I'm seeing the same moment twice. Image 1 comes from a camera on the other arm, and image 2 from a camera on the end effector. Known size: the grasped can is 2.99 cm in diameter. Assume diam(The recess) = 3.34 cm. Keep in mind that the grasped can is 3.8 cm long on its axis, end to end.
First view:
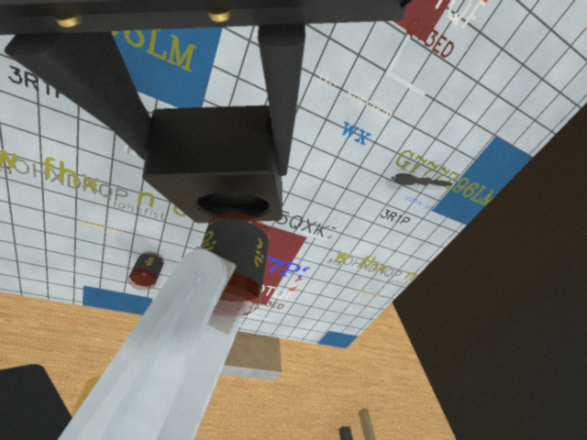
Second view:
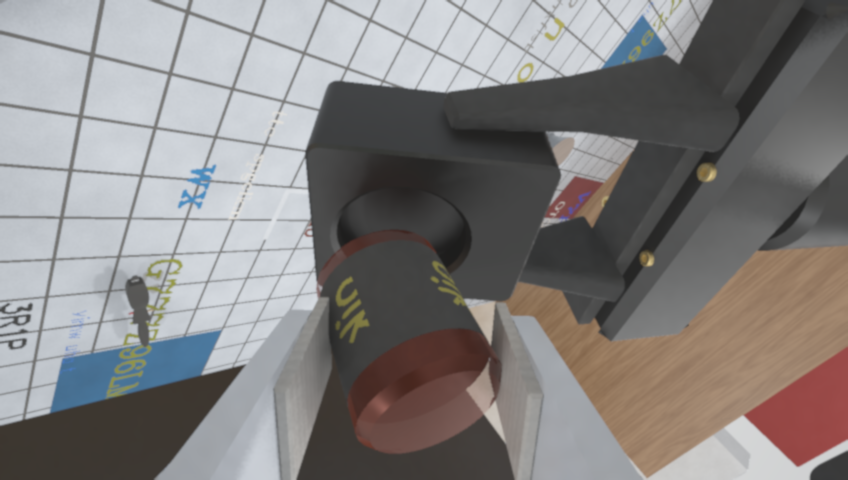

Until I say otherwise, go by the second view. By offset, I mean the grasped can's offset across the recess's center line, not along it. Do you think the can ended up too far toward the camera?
No

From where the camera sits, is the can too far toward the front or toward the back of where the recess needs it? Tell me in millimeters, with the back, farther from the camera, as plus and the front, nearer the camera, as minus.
+1.9 mm

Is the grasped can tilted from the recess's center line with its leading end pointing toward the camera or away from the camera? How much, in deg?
Away, 5°

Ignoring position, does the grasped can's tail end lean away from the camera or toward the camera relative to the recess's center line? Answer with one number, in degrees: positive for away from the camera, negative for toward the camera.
-5

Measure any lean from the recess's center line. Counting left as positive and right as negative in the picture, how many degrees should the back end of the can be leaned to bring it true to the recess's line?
21°

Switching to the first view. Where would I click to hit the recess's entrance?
(234, 208)

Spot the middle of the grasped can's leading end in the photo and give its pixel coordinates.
(239, 229)

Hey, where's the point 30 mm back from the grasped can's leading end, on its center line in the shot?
(226, 285)

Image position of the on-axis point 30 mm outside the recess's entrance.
(231, 270)

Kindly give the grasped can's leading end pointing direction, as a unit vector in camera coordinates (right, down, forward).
[0.06, -0.78, 0.62]

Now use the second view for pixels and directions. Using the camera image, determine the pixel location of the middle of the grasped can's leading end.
(376, 272)

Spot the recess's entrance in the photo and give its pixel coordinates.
(401, 242)

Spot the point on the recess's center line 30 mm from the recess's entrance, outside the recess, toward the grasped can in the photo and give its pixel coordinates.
(395, 344)

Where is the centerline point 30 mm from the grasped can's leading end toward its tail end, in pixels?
(421, 376)

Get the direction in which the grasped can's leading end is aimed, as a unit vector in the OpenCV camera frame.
[-0.37, -0.63, 0.68]

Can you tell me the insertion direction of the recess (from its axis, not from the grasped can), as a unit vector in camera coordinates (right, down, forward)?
[0.00, -0.71, 0.71]

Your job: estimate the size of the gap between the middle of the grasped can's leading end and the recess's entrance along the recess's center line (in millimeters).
9.1 mm

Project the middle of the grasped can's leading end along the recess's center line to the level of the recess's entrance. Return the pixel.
(379, 245)

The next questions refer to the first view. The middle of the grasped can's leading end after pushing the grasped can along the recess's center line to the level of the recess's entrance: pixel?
(240, 211)
